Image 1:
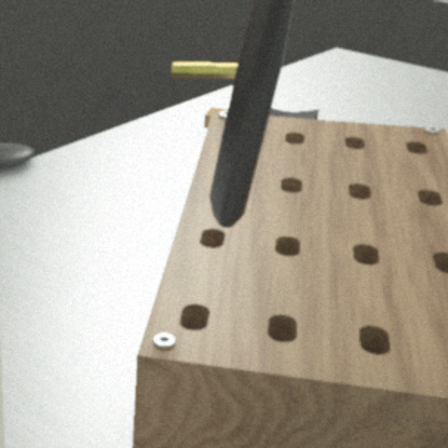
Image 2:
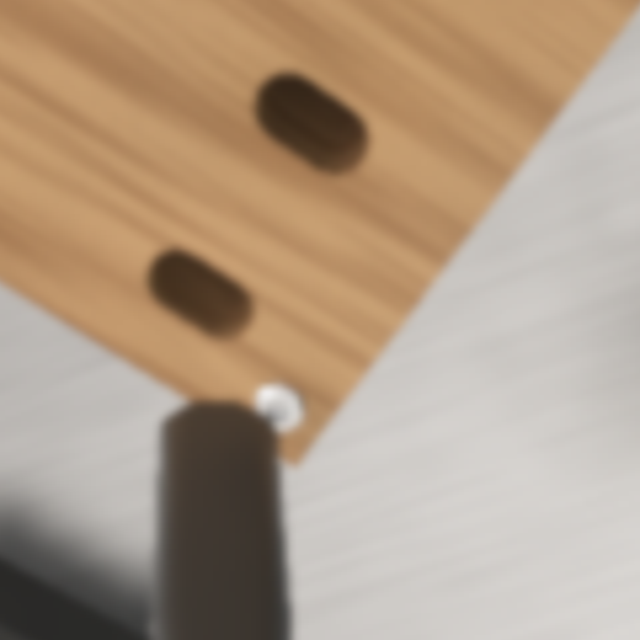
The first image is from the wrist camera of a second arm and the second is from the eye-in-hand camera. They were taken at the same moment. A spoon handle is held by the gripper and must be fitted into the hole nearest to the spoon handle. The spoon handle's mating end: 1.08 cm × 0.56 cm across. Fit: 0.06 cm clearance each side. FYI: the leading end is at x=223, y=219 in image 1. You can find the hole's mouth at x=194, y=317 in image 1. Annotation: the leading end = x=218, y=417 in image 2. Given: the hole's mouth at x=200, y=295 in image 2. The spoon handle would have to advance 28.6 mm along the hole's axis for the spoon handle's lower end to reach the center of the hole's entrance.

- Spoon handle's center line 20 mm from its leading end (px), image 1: x=242, y=135
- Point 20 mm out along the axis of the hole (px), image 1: x=201, y=243
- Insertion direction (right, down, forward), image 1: [0.01, 0.81, 0.59]
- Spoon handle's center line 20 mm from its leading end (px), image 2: x=220, y=528
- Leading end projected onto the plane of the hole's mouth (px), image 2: x=256, y=284
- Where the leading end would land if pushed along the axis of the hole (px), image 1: x=210, y=328

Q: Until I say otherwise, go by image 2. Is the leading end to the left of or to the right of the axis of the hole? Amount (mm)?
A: 5.0 mm right

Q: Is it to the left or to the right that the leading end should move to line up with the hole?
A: Left

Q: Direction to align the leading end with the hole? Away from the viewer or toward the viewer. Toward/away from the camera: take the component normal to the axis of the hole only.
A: Away

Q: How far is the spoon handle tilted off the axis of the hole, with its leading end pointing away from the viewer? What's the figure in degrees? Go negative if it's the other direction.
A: 4

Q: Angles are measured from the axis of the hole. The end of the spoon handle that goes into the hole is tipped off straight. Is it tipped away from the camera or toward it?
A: away

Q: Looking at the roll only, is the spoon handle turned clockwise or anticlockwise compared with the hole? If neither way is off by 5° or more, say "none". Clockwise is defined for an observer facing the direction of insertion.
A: Anticlockwise

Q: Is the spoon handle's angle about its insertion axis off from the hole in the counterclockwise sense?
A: Yes.
